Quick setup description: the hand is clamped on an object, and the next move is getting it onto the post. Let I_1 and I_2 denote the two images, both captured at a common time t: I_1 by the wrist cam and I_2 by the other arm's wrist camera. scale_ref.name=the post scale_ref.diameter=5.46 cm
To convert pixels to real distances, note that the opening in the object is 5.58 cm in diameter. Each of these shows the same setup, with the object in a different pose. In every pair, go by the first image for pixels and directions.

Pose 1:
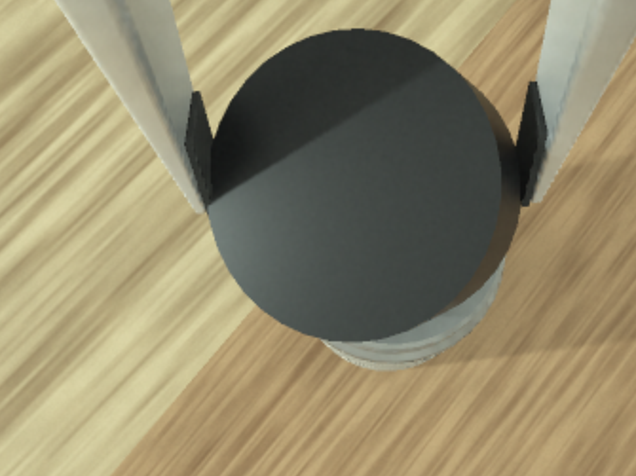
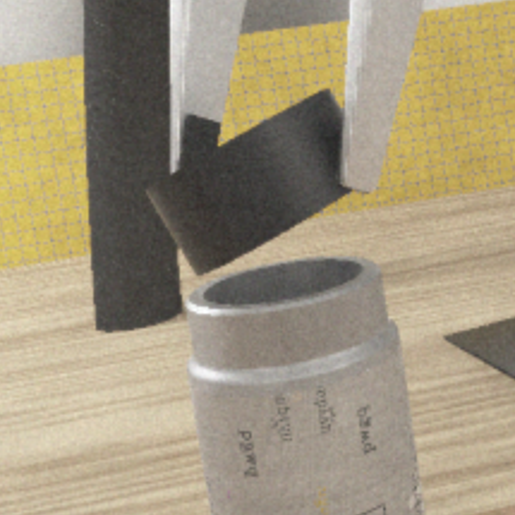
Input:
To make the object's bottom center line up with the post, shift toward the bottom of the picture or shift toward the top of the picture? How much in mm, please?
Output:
Down, 6.2 mm
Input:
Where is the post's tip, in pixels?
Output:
[393, 231]
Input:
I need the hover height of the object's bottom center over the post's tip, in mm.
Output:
15.3 mm

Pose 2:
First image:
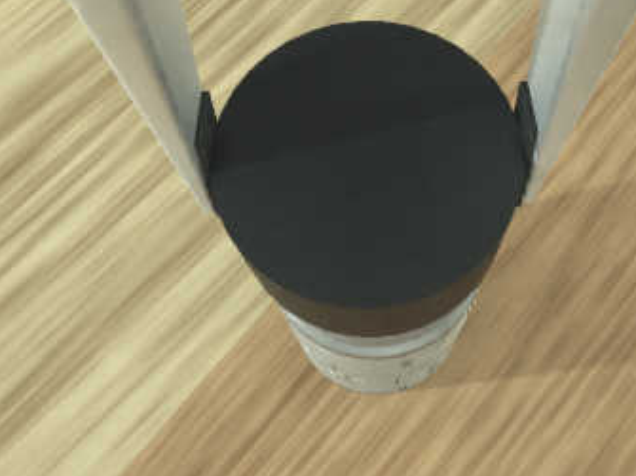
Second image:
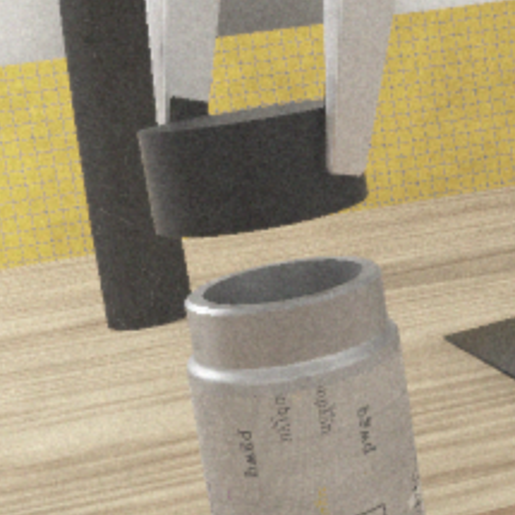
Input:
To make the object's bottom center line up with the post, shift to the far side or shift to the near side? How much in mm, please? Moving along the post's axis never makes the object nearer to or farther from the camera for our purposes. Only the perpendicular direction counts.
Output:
Far side, 2.8 mm
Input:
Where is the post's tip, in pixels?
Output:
[373, 222]
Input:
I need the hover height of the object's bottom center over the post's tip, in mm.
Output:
20.3 mm

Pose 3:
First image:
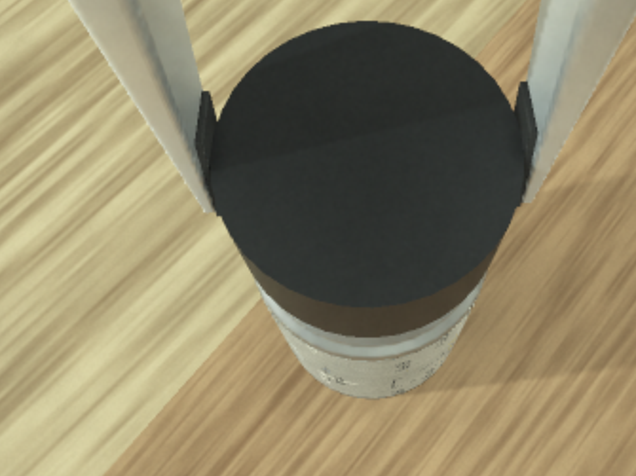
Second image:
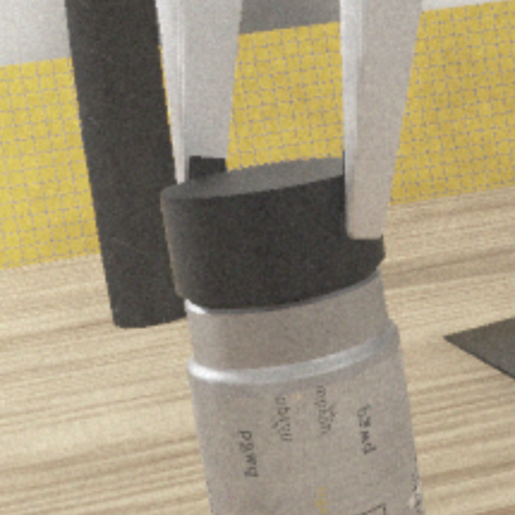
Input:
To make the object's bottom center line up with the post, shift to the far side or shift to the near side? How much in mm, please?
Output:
0.0 mm
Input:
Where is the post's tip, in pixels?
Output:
[368, 209]
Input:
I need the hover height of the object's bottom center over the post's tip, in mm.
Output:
2.6 mm

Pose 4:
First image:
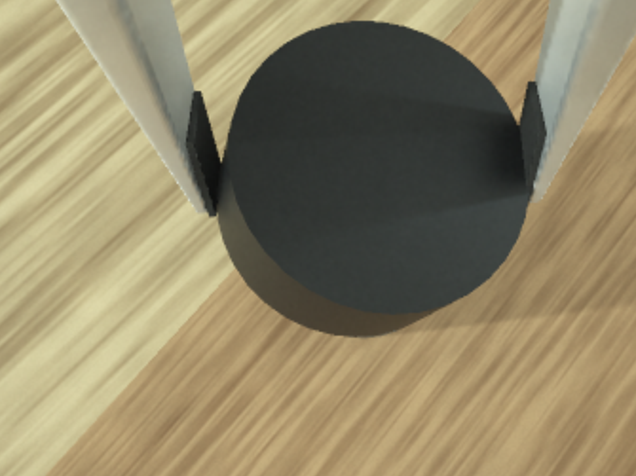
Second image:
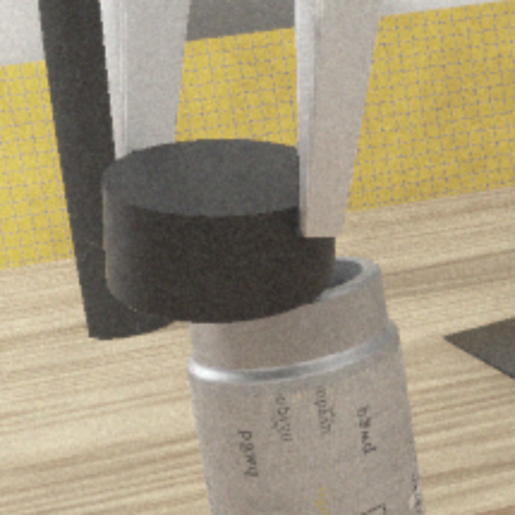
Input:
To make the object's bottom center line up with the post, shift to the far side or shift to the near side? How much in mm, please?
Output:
Far side, 20.2 mm
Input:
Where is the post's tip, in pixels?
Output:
[354, 136]
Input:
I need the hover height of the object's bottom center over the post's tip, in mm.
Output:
8.4 mm
